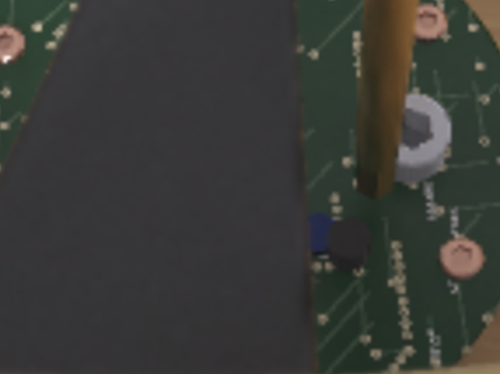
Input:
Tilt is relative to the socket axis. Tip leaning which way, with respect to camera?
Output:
Toward the camera.

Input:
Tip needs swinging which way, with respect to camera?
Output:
Away from the camera.

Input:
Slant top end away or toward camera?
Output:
toward

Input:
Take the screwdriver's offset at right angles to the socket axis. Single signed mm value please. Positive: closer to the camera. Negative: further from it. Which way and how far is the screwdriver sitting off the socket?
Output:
8.9

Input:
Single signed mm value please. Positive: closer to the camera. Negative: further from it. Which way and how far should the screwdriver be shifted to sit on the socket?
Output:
-8.9

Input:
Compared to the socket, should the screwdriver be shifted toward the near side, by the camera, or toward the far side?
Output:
Toward the far side, 8.9 mm.

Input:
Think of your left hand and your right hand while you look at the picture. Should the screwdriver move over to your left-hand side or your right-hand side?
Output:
It should move over to the right-hand side.

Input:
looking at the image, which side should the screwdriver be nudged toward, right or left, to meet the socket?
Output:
right
